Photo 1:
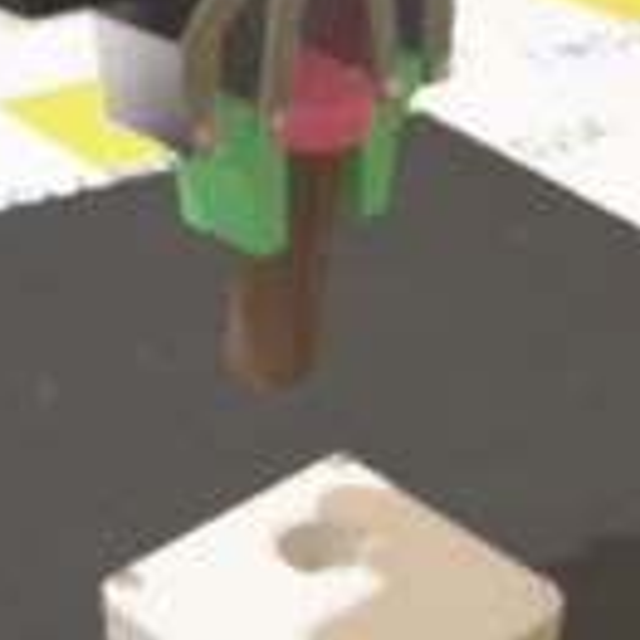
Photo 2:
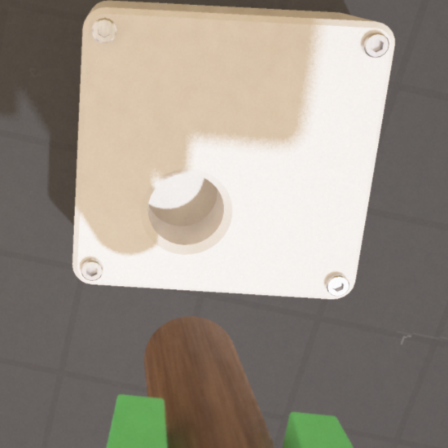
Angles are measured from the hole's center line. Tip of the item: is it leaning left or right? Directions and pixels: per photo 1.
Left.
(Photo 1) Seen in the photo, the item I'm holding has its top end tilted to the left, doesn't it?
No
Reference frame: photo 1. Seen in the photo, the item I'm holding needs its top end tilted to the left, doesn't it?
Yes
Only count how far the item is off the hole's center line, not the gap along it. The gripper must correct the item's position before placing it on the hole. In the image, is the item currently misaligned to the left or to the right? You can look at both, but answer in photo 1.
To the left
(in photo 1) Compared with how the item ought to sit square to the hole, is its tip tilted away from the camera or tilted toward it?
Away from the camera
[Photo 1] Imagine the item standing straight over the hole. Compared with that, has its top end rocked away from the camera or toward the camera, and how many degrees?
Toward the camera, 5.3 degrees.
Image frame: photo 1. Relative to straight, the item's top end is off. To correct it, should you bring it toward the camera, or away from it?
away
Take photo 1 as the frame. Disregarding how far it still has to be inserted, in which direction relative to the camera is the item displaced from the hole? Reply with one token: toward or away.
away
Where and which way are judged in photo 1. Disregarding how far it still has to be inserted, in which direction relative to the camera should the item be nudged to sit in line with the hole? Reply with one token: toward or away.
toward
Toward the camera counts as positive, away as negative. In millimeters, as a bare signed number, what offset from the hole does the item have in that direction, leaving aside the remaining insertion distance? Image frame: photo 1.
-14.4
